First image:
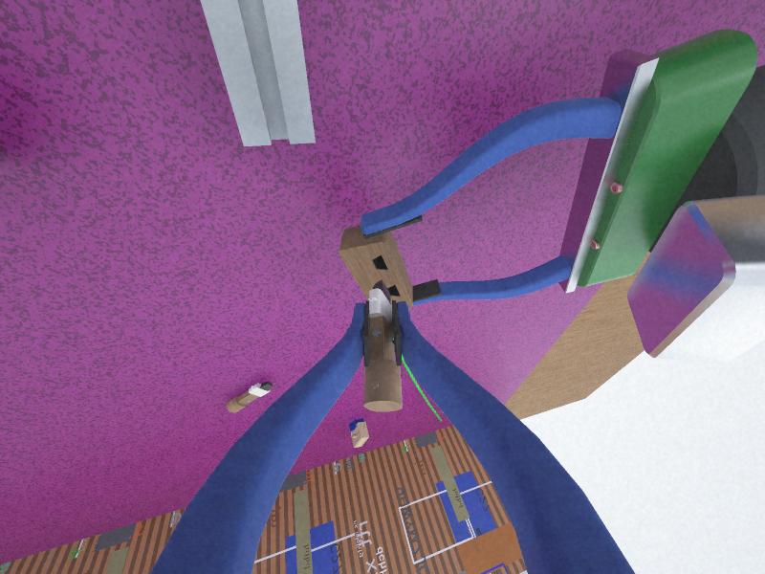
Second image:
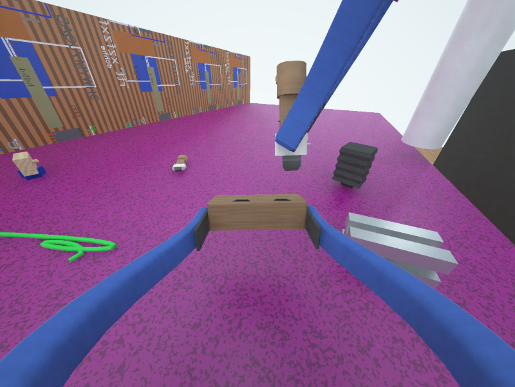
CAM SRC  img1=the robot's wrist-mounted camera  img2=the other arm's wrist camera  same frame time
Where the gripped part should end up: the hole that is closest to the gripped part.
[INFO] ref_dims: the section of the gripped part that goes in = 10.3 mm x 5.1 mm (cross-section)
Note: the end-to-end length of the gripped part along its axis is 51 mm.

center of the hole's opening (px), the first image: [379, 263]
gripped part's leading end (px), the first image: [381, 285]
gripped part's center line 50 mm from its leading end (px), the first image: [383, 402]
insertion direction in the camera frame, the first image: [0.05, -0.79, 0.61]
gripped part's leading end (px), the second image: [290, 170]
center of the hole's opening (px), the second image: [281, 199]
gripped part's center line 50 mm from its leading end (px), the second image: [291, 69]
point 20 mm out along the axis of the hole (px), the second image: [281, 166]
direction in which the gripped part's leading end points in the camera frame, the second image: [0.04, 0.97, 0.25]
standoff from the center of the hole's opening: 17.8 mm
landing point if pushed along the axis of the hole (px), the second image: [290, 200]
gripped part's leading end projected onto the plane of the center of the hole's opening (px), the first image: [383, 256]
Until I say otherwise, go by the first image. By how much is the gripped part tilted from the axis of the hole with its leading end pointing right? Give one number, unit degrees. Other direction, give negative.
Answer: -4.0
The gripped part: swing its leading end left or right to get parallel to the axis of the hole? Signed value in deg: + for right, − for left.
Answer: 4.0
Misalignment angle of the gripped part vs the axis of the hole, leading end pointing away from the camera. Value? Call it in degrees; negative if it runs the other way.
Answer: -0.2
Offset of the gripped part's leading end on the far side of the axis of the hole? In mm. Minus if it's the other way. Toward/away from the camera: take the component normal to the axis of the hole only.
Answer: -5.4
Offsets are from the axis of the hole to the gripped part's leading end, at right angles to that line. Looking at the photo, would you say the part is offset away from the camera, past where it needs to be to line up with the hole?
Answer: No
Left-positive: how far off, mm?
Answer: -1.5 mm
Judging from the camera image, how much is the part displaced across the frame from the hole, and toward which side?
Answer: 1.5 mm toward the right
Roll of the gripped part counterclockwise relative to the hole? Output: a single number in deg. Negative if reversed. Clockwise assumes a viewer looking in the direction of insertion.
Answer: 2.8
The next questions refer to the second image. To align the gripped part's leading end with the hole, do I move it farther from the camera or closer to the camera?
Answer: farther
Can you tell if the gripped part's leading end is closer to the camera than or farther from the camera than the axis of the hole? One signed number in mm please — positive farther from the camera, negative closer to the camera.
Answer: -2.6
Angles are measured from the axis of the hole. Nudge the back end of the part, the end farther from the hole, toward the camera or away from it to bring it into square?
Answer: Away from it
